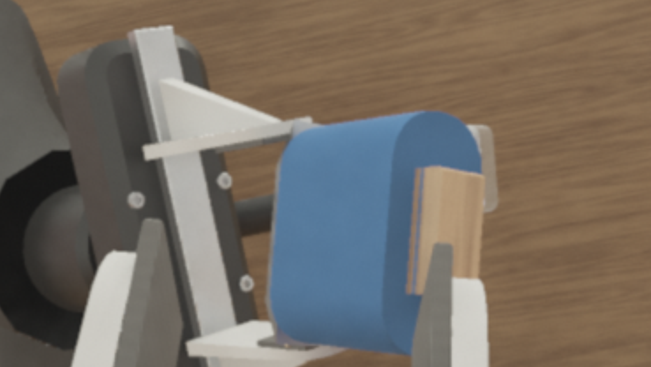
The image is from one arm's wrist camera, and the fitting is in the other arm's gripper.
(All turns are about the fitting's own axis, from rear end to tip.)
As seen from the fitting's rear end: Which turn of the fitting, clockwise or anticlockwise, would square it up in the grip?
clockwise

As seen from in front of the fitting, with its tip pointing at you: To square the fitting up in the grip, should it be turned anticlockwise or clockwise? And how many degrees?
19 degrees anticlockwise
